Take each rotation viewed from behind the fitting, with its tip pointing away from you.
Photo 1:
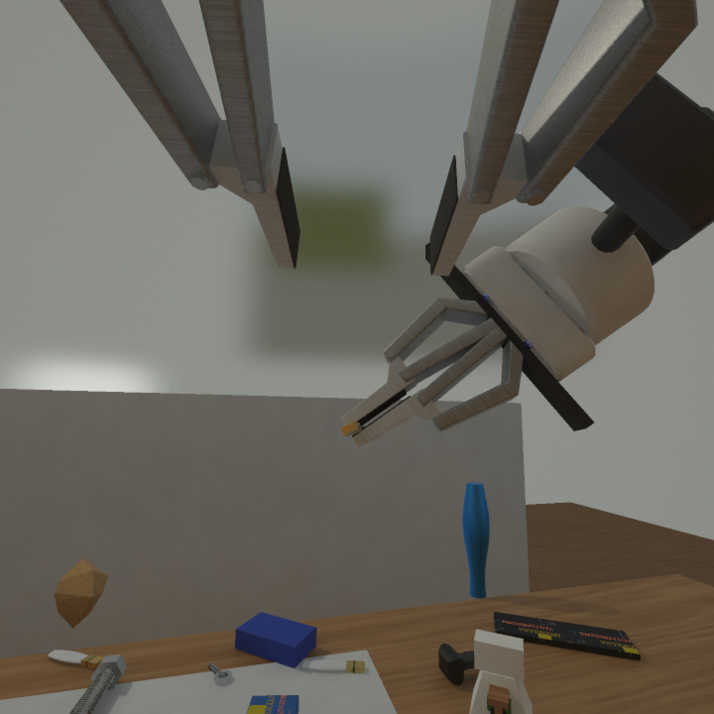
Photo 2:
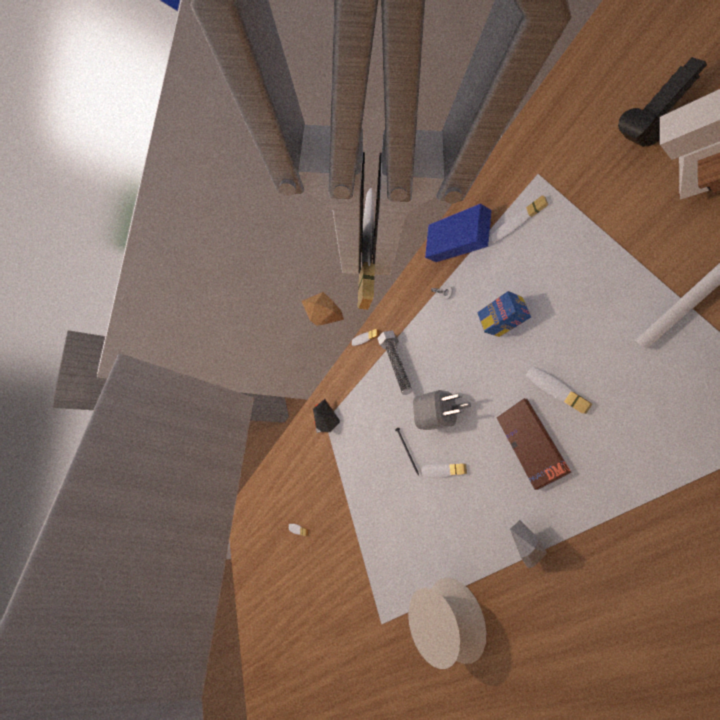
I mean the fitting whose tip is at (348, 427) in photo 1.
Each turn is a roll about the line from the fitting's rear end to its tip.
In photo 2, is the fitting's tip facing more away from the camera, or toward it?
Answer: Toward

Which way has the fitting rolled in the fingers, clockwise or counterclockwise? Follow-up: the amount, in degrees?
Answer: 11° counterclockwise

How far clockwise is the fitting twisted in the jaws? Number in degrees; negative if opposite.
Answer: -11
